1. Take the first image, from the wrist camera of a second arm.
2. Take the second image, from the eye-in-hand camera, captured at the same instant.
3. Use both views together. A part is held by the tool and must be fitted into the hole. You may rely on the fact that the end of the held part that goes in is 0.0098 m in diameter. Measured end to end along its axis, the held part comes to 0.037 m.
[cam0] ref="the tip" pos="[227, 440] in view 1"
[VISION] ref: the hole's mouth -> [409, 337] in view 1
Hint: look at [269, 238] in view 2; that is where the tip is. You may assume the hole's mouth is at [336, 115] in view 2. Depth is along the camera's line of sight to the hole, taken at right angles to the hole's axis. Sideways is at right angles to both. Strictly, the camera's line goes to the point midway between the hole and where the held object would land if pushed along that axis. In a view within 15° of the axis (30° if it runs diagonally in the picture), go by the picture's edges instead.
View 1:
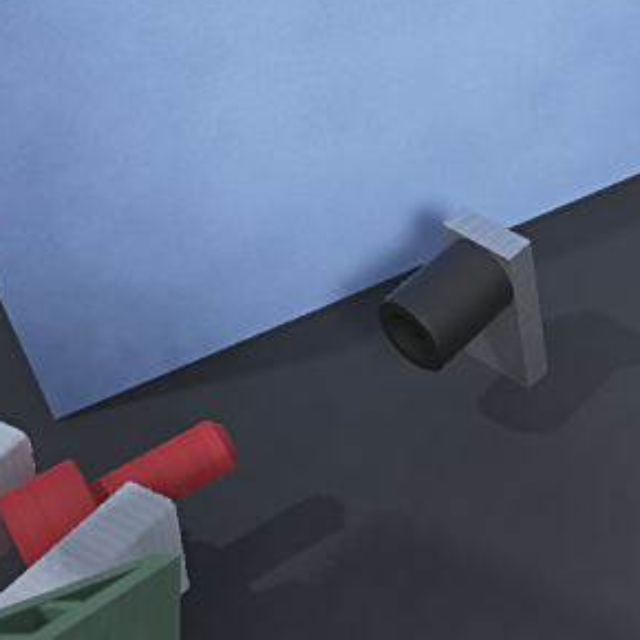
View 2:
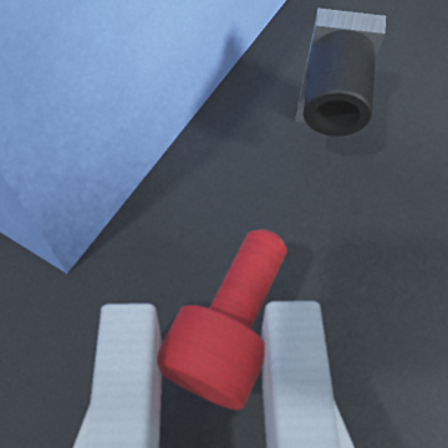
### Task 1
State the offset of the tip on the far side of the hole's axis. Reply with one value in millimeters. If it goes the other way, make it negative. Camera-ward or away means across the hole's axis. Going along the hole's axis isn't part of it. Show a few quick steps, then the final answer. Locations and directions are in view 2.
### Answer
View 2: tip at [269, 238], hole at [336, 115]
View 1: tip at [227, 440], hole at [409, 337]
Let g be the gap along the axis, d the offset away from view 2's camera, and s the offset to the right in view 2
s ≈ -12.2 mm
In view 2 it looks 27.1 mm out along the axis: 0.76 g + 0.65 d + 0.04 s = 27.1
In view 1 it looks -7.5 mm across the axis (down is positive): 0.67 d + 0.74 s = -7.5
Solving: g = 34.3 mm, d = 2.3 mm
Answer: 2.3

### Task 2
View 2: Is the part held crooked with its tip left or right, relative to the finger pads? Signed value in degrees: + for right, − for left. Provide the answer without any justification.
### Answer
27

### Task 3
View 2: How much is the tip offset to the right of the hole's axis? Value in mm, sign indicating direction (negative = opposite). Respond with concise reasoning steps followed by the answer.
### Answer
Tip at [269, 238], hole at [336, 115]
Gap along the axis ≈ 34.3 mm
Pushed straight in, it lands at [286, 118]
Its miss has a component of 49.8 px left
Scale that way ≈ 4.08 px/mm
Offset = 49.8 / 4.08 = 12.2 mm
Answer: -12.2
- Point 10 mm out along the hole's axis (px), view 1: [370, 371]
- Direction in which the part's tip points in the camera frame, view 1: [0.82, -0.42, 0.40]
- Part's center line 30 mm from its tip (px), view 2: [212, 355]
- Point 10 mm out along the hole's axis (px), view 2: [333, 149]
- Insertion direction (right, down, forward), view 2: [0.17, -0.91, 0.39]
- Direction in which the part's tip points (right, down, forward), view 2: [0.44, -0.83, 0.34]
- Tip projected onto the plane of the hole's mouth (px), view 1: [366, 321]

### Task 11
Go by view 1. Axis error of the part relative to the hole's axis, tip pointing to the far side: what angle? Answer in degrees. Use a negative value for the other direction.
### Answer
-11

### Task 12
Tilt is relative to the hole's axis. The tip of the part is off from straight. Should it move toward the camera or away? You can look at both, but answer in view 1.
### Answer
away
